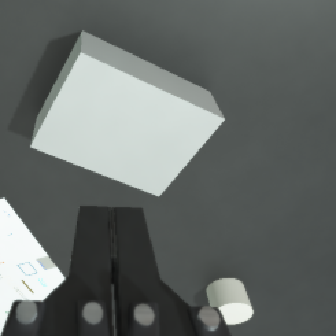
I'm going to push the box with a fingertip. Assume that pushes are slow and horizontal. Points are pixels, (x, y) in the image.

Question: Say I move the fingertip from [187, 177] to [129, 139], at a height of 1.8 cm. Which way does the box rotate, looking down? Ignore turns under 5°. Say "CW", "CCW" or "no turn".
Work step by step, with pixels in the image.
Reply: In the image, it goes mostly left.
The center of mass is at [122, 118].
The push's line passes below the center of mass.
Pushing left, below the center of mass, turns it clockwise.
Answer: CW
